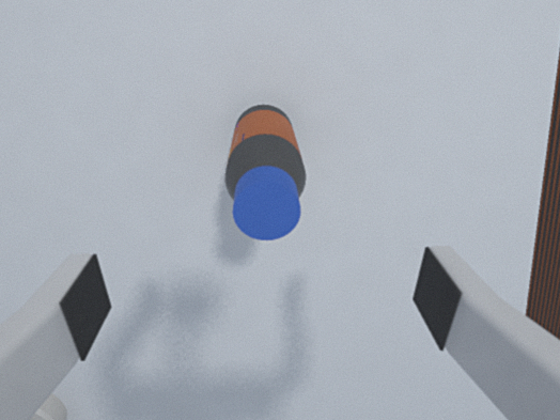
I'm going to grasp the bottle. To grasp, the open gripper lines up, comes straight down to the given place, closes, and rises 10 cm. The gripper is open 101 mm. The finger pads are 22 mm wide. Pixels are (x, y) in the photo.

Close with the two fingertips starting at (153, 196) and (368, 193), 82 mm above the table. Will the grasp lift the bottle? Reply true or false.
true
